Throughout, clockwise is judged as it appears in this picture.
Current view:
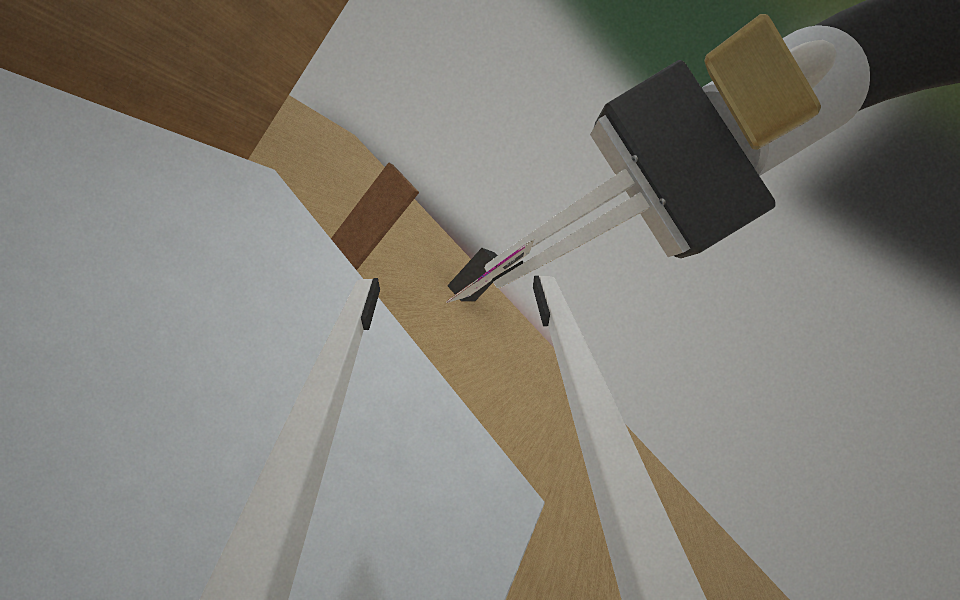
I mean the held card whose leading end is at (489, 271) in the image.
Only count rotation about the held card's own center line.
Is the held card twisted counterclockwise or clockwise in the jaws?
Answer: Counterclockwise
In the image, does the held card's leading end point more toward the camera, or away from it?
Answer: Toward
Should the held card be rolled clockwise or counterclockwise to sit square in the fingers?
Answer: Clockwise
